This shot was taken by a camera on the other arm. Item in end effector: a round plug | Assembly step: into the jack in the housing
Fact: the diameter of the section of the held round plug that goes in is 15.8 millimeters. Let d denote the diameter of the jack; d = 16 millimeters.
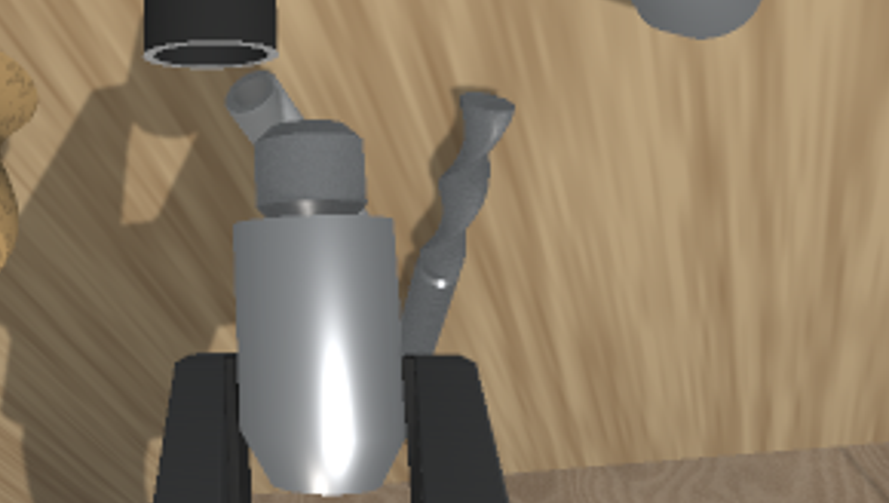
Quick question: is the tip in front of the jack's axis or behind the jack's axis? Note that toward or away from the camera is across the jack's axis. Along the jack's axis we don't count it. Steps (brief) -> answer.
Tip at (306, 127), jack at (210, 55)
Gap along the axis ≈ 9.1 mm
Pushed straight in, it lands at (305, 66)
Its miss has a component of 12.6 px away from the viewer
Scale that way ≈ 1.34 px/mm
Offset = 12.6 / 1.34 = 9.4 mm
Final answer: Behind
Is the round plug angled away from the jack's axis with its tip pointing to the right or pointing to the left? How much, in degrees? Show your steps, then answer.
Tip at (306, 127)
30 mm back along its center line: (318, 337)
If it were straight, that would be at (311, 336)
The difference has a component of 5.6 px to the right
At about 7.2 px/mm, that's 5.6 / 7.2 = 0.8 mm
Its tail end leans asin(0.8 / 30) = 2° that way, so its tip points to the left
Final answer: Left, 2°
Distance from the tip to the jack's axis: 16.4 mm
